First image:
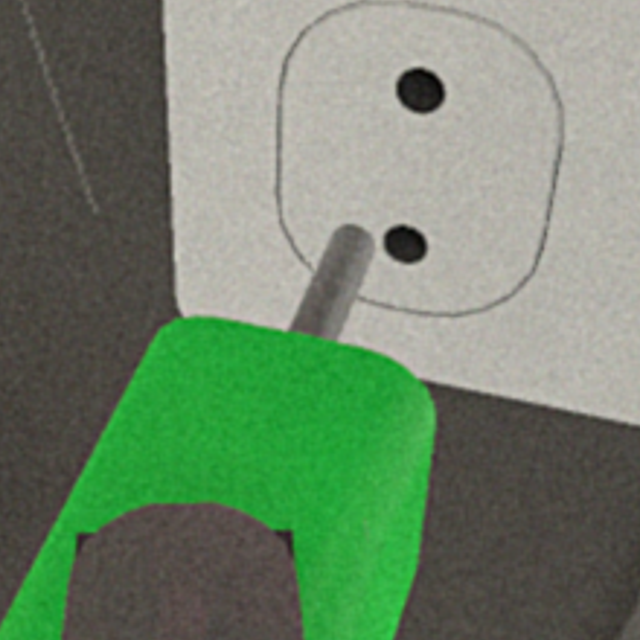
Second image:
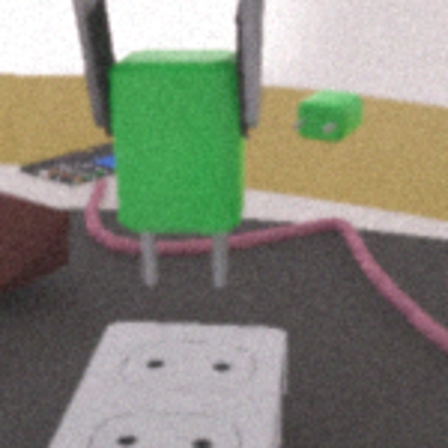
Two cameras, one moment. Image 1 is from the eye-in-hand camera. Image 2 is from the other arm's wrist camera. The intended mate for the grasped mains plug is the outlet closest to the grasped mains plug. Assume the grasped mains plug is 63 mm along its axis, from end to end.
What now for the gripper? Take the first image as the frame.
It's lined up and straight, so slide it straight in.
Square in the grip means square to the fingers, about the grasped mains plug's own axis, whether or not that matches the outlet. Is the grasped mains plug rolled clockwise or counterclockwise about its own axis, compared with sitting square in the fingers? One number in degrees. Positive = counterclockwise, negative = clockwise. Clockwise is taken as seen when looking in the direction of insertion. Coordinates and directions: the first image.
0
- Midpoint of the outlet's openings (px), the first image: (412, 171)
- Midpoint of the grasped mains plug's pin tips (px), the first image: (349, 321)
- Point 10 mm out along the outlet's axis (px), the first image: (388, 227)
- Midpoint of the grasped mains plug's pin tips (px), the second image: (185, 283)
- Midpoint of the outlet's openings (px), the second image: (188, 365)
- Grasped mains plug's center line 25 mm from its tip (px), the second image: (182, 196)
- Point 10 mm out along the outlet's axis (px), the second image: (187, 333)
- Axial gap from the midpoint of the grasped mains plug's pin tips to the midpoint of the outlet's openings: 25.3 mm
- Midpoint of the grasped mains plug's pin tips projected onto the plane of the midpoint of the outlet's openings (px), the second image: (188, 365)
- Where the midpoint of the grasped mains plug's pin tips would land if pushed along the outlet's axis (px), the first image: (412, 171)
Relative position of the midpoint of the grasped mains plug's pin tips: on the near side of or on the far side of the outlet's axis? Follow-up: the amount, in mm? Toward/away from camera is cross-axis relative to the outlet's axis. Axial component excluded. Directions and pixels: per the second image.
0.0 mm
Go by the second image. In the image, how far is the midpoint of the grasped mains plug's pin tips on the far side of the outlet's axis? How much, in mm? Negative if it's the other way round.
0.0
